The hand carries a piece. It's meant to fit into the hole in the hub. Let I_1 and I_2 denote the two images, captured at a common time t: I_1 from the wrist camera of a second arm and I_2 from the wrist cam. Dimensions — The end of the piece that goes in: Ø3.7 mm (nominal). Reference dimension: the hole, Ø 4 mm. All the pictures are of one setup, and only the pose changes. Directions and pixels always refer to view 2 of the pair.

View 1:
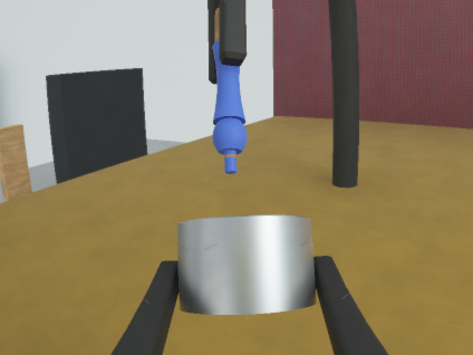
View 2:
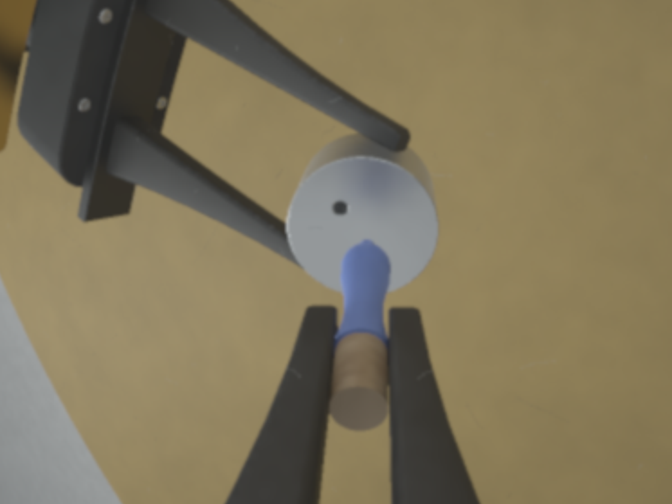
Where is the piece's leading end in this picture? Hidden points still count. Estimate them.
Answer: [367, 246]

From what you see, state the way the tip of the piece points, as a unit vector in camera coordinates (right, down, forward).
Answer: [-0.04, -0.25, 0.97]

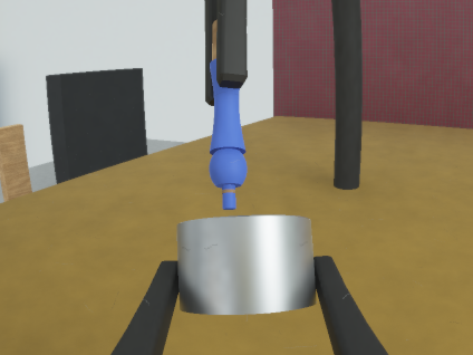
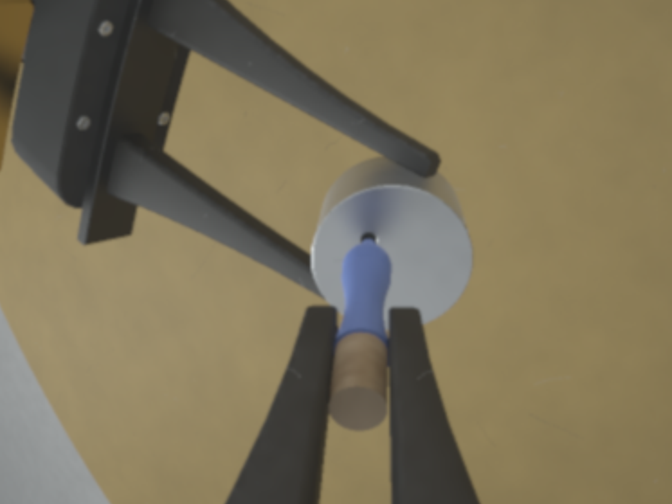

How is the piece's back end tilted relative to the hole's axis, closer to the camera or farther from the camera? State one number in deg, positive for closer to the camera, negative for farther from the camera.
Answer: 0

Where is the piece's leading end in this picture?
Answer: [368, 246]

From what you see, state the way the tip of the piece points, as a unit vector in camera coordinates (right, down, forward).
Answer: [-0.03, -0.25, 0.97]

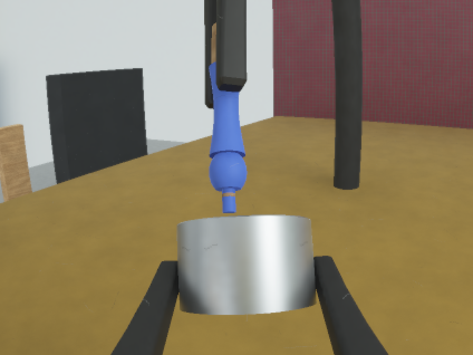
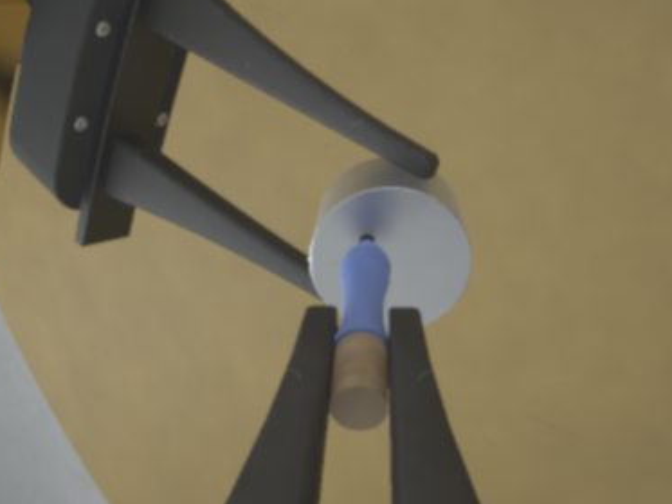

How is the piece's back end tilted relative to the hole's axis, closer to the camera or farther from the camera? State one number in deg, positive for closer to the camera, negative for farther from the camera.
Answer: 0

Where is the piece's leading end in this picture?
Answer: [367, 246]

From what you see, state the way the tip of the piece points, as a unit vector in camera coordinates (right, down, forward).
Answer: [-0.04, -0.25, 0.97]

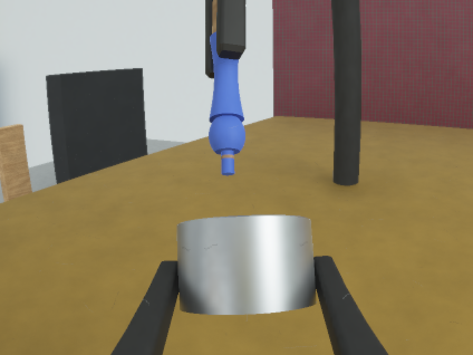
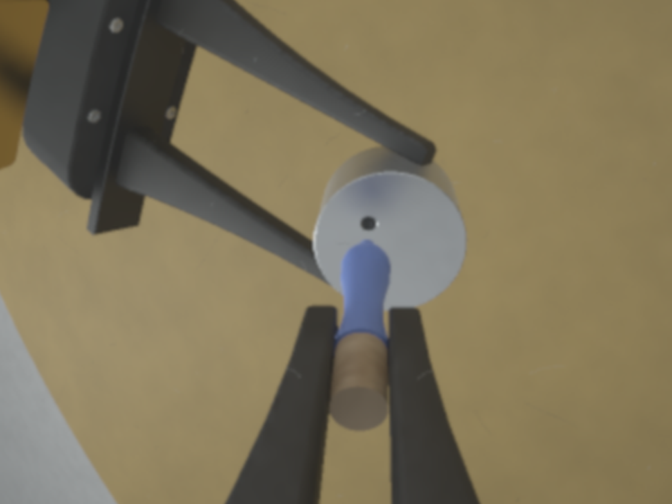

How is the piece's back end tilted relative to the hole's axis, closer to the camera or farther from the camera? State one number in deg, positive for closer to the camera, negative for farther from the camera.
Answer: 0

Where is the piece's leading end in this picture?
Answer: [367, 246]

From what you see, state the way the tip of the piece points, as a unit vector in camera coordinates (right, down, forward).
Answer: [-0.04, -0.25, 0.97]

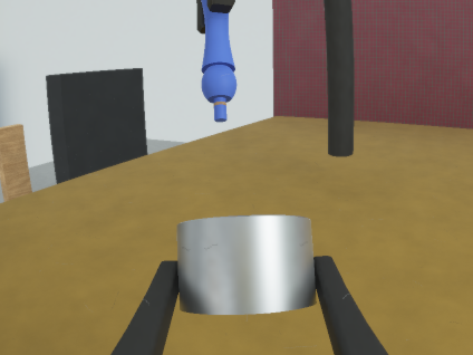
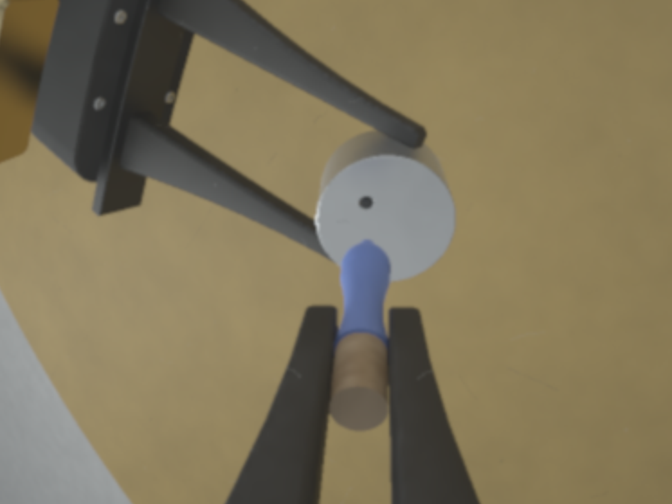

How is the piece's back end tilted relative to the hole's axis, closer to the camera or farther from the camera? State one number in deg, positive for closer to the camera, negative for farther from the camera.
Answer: +3

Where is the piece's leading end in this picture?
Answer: [367, 246]

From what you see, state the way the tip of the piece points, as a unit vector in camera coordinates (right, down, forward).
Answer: [-0.04, -0.25, 0.97]

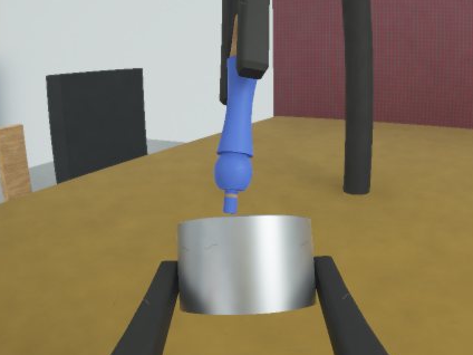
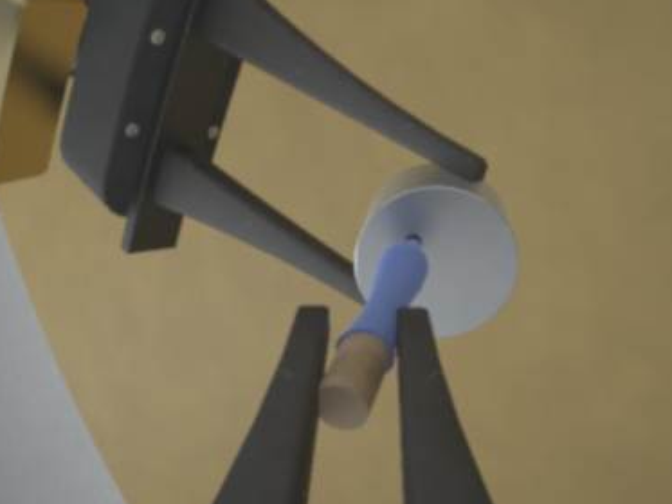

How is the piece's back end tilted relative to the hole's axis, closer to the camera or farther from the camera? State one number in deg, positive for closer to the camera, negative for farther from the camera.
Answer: -6

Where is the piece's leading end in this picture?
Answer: [413, 246]

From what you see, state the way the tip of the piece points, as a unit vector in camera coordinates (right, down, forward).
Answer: [0.19, -0.25, 0.95]
